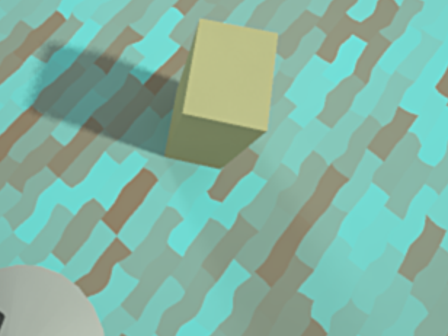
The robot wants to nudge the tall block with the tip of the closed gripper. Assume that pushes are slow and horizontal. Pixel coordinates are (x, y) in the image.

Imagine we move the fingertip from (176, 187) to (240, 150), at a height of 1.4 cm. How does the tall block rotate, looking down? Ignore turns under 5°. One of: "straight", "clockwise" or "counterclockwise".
counterclockwise
